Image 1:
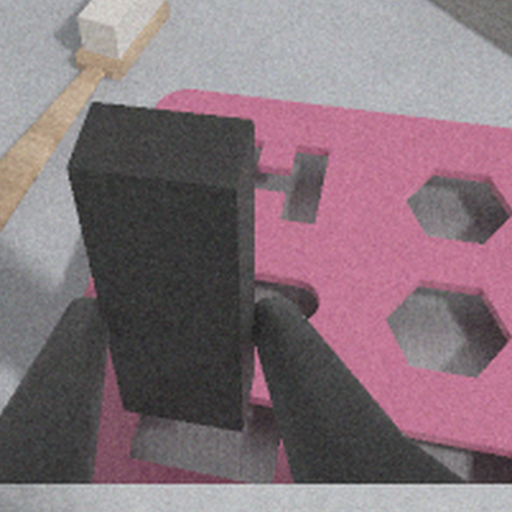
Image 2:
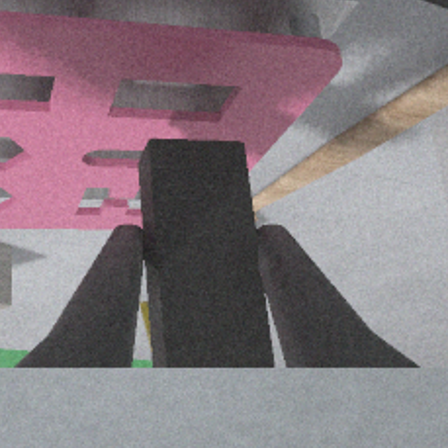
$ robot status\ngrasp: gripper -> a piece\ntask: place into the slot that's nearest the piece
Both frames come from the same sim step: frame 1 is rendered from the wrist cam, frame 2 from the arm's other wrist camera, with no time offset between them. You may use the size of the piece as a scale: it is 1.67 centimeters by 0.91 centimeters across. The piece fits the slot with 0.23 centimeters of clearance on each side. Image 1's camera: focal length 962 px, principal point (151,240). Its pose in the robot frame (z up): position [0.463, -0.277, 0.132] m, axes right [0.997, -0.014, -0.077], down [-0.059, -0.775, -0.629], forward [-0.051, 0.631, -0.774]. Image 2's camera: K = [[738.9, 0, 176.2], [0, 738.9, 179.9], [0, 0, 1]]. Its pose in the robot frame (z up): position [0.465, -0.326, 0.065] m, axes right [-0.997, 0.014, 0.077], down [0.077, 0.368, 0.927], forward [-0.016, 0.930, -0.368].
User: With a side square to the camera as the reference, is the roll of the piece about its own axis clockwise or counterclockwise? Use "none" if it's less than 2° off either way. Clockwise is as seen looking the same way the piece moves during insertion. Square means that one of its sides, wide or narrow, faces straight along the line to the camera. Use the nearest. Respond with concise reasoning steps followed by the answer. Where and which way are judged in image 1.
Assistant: Across its leading end, its midline runs from (137,386) to (243,404)
Square to the camera, that would run from (136,401) to (243,389)
So it's rolled about 18° clockwise
Answer: clockwise
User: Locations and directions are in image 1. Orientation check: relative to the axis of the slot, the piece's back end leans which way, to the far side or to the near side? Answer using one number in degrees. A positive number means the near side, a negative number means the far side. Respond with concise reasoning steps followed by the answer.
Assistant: If it were straight, the piece would be seen about 30° from end-on
It's seen about 28° from end-on
Its back end leans 30 - 28 = 2° to the near side, so its leading end points to the far side
Answer: 2
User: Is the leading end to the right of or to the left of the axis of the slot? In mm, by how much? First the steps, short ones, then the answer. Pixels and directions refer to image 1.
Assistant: Leading end at (189,395), slot at (207,429)
Gap along the axis ≈ 9.0 mm
Pushed straight in, it lands at (192,426)
Its miss has a component of 14.6 px left
Scale that way ≈ 6.8 px/mm
Offset = 14.6 / 6.8 = 2.1 mm
Answer: left, 2.1 mm
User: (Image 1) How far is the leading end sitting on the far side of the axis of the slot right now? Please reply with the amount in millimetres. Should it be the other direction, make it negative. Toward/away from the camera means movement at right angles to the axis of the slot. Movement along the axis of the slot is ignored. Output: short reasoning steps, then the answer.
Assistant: Image 1: leading end at (189,395), slot at (207,429)
Image 2: leading end at (189,149), slot at (173,102)
Let g be the gap along the axis, d the offset away from image 1's camera, and s the offset to the right in image 1
s ≈ -2.2 mm
In image 1 it looks 4.9 mm out along the axis: 0.47 g + 0.88 d + 0.01 s = 4.9
In image 2 it looks 8.4 mm out along the axis: 0.89 g + 0.46 d = 8.4
Solving: g = 9.0 mm, d = 0.8 mm
Answer: 0.8
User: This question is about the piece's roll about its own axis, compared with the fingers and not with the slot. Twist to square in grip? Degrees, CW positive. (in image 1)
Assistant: -14°
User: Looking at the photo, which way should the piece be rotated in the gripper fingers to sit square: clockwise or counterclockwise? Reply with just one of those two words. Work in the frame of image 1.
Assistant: counterclockwise
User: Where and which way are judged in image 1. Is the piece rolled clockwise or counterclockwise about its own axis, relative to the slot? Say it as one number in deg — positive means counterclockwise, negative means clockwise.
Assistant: 1
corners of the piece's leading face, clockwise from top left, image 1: (144,363), (248,380), (238,428), (131,409)
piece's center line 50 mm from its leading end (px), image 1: (162,155)
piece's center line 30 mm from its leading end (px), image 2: (207,321)
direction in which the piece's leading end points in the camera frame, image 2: [-0.09, -0.91, 0.40]
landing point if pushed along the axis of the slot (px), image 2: (185,103)
